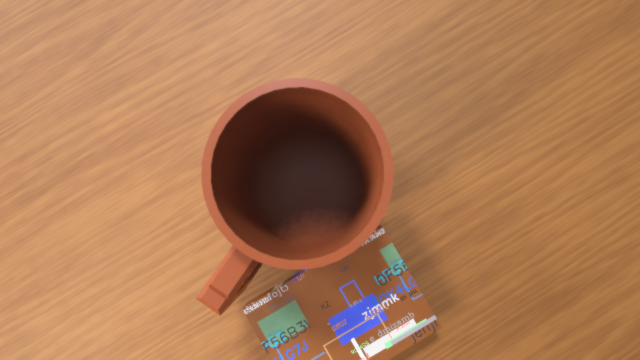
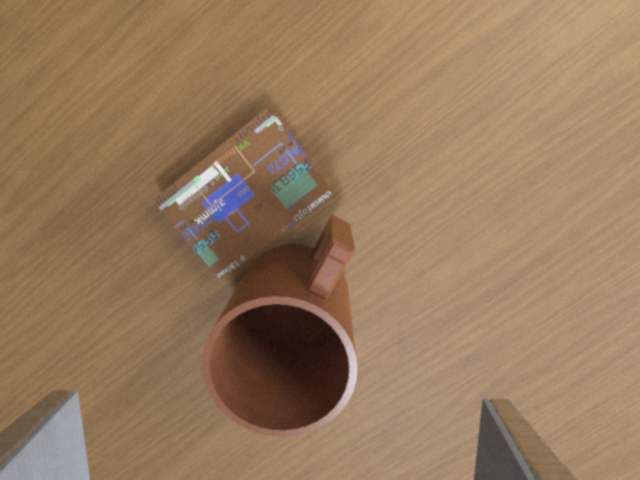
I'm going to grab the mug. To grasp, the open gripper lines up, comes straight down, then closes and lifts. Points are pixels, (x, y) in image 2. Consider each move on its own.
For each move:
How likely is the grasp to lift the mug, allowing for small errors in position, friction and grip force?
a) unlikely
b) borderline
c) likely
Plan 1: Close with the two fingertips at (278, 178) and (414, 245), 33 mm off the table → c
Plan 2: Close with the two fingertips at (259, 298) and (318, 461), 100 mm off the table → a
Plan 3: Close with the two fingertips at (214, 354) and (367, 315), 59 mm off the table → c
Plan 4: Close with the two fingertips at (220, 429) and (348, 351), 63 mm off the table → a
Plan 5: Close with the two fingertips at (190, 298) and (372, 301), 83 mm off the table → b
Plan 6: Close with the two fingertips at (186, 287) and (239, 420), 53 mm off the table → a
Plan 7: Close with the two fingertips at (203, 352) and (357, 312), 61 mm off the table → c
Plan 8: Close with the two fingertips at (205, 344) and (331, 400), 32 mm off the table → a
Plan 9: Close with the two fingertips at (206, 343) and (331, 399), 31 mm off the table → a
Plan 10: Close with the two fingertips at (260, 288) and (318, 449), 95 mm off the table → a
